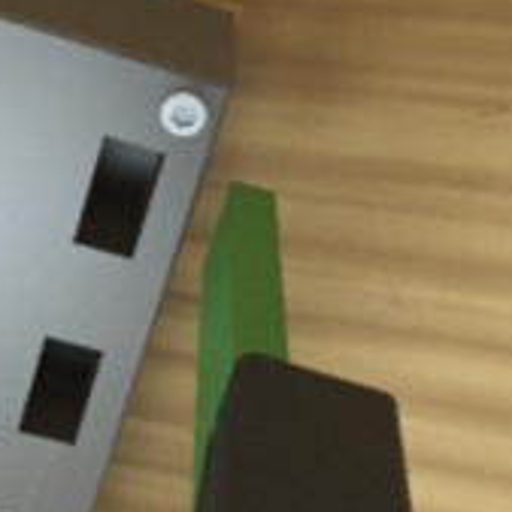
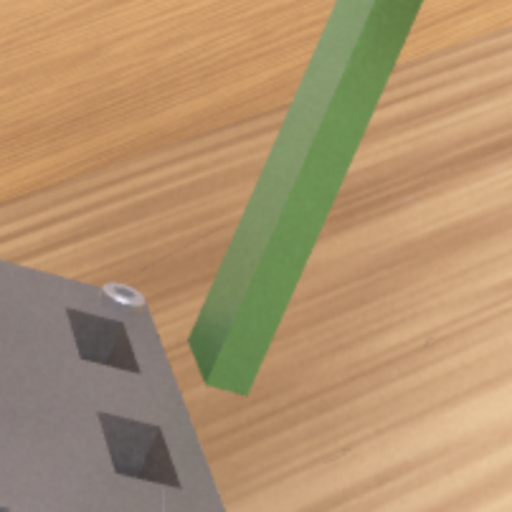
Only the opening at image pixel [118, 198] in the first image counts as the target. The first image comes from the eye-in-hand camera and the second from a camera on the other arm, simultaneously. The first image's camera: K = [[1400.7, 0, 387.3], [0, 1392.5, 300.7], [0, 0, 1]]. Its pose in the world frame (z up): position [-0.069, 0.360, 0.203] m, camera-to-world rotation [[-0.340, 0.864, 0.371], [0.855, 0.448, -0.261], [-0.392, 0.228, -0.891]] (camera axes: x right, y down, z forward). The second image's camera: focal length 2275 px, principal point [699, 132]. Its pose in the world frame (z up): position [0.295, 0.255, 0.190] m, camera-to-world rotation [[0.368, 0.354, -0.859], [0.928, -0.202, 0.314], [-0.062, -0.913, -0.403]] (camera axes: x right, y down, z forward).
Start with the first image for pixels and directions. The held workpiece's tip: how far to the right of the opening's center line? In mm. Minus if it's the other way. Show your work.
Tip at [238, 231], opening at [118, 198]
Gap along the axis ≈ 0.2 mm
Pushed straight in, it lands at [238, 230]
Its miss has a component of 121.8 px to the right
Scale that way ≈ 7.25 px/mm
Offset = 121.8 / 7.25 = 16.8 mm
Answer: 16.8

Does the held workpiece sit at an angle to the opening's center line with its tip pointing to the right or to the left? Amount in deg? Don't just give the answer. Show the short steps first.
Tip at [238, 231]
30 mm back along its center line: [239, 324]
If it were straight, that would be at [239, 324]
The difference has a component of 0.0 px to the right
At about 8.25 px/mm, that's 0.0 / 8.25 = 0.0 mm
Its tail end leans asin(0.0 / 30) = 0° that way
Answer: 0°

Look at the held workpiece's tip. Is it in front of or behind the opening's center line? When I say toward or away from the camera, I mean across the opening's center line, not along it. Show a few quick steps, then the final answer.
The first image: tip at [238, 231], opening at [118, 198]
The second image: tip at [216, 368], opening at [102, 340]
Let g be the gap along the axis, d the offset away from the first image's camera, and s the offset to the right in the first image
s ≈ 16.8 mm
In the first image it looks 1.1 mm out along the axis: 0.37 g + 0.92 d - 0.11 s = 1.1
In the second image it looks 2.1 mm out along the axis: 0.93 g - 0.32 d + 0.18 s = 2.1
Solving: g = 0.1 mm, d = 3.2 mm
Answer: behind
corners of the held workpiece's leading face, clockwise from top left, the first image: [231, 179], [275, 192], [244, 281], [201, 269]
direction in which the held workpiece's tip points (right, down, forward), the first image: [-0.10, -0.43, 0.90]
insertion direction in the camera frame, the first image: [-0.10, -0.43, 0.90]
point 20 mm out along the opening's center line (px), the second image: [157, 213]
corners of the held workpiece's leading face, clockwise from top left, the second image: [187, 340], [227, 351], [247, 396], [205, 385]
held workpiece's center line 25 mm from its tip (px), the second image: [284, 214]
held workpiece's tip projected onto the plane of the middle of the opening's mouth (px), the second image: [216, 369]
